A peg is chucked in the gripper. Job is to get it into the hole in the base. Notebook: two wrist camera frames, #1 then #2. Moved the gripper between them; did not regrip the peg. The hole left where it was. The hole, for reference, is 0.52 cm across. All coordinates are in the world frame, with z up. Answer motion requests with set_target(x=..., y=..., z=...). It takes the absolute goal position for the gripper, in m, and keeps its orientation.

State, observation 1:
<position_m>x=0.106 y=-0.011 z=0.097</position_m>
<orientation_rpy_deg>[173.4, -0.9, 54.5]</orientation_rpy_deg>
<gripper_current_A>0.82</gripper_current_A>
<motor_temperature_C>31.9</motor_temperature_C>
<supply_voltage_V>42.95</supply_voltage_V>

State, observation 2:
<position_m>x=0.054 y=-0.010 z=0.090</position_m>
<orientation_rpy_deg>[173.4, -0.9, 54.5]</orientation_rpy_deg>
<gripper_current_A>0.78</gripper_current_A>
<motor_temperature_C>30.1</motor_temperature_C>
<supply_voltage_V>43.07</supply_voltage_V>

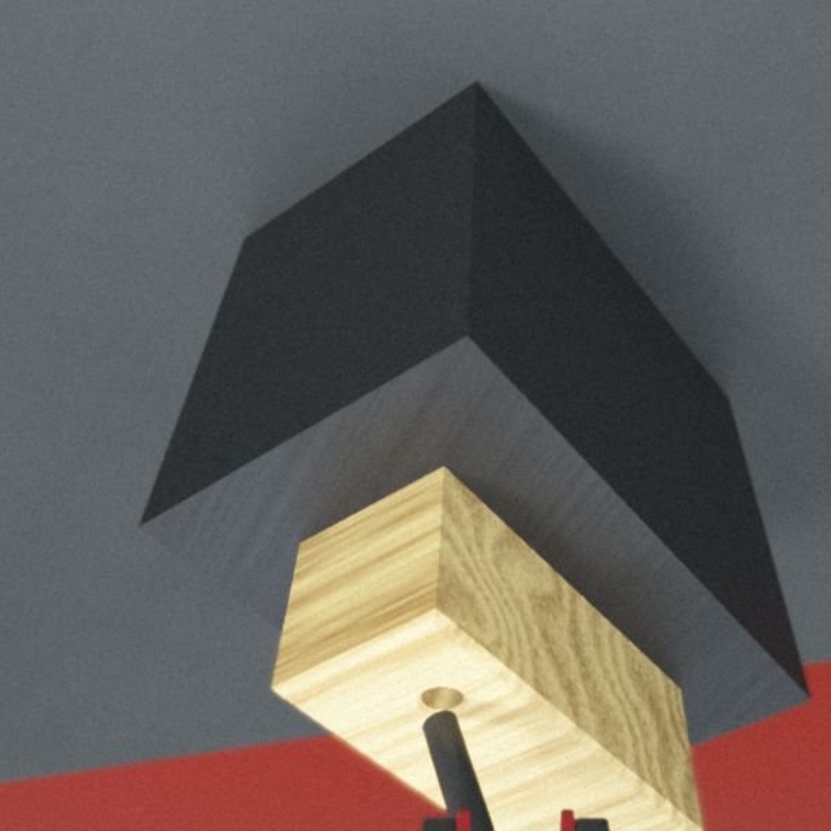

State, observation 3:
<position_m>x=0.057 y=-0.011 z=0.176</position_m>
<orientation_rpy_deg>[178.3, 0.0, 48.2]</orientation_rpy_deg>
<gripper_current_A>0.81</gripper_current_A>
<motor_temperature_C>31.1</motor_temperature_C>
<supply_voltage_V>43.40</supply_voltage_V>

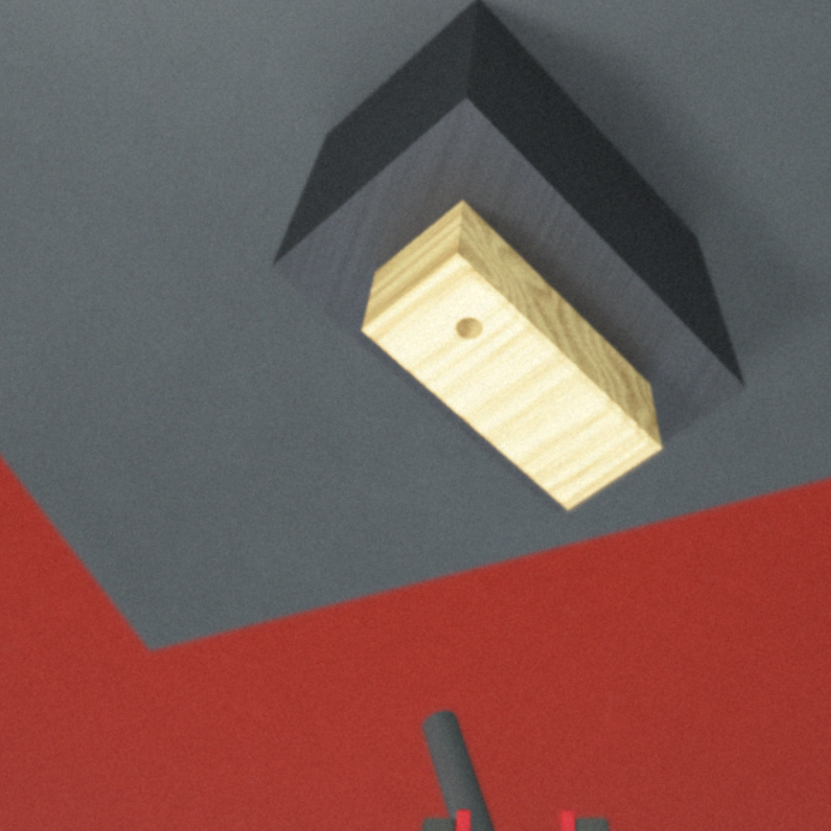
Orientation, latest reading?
[178.3, 0.0, 48.2]
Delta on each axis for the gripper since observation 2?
x=0.003 y=-0.001 z=0.086
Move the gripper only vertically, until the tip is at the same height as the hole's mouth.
set_target(x=0.057, y=-0.011, z=0.088)
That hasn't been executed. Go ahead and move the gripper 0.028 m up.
set_target(x=0.057, y=-0.011, z=0.204)
